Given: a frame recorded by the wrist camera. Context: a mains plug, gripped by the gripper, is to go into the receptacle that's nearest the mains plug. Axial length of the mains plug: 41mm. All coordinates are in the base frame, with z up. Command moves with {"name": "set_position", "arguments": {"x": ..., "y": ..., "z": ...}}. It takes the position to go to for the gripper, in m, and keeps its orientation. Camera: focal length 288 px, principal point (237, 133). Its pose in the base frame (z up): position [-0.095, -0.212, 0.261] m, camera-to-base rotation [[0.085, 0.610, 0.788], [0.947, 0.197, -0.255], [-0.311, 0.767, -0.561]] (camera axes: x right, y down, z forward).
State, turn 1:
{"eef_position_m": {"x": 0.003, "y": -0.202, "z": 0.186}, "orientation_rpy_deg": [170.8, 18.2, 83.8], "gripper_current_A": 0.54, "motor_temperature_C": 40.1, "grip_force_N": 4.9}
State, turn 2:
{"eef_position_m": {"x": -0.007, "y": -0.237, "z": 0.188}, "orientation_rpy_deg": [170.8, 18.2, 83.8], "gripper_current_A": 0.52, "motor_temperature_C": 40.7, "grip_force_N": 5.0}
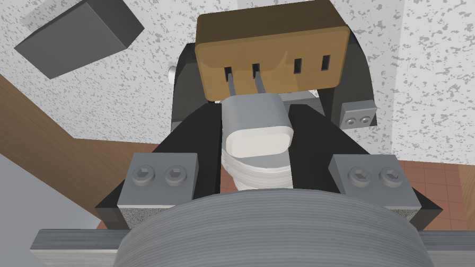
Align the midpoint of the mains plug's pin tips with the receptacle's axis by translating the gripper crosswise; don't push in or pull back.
{"name": "set_position", "arguments": {"x": -0.009, "y": -0.237, "z": 0.188}}
